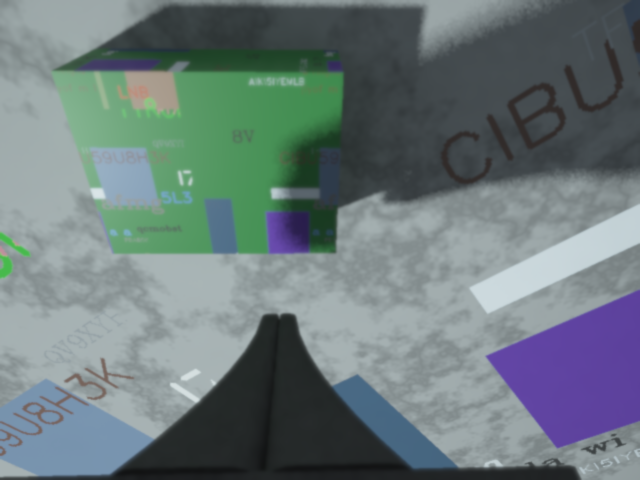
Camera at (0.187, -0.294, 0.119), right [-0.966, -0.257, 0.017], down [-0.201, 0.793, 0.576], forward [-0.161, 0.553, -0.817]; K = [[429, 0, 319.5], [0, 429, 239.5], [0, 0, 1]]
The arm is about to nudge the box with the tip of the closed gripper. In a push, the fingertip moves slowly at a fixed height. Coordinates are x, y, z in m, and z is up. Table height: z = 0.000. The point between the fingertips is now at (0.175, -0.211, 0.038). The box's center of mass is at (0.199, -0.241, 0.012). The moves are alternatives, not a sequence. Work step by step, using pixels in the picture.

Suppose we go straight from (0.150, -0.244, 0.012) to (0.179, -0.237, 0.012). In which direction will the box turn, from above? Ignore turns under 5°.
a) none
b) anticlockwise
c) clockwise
Center of mass: (221, 155)
Path: (396, 186) to (291, 186)
Looking along the push, its line passes 0.009 m left of the center of mass.
Pushing on the left turns it clockwise.
Answer: c

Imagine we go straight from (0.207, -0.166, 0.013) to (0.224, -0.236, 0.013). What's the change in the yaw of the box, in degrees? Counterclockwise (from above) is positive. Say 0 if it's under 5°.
Center of mass: (221, 155)
Path: (171, 341) to (120, 154)
Looking along the push, its line passes 0.026 m left of the center of mass.
Pushing on the left turns it clockwise.
Answer: -32

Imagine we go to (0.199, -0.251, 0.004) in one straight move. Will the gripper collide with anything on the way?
Path of the gripper's tip: (279, 319) to (230, 110)
Height above the table: 0.038 m to 0.004 m
After 0.025 m, a finger hits the box at (269, 221).
Answer: Yes
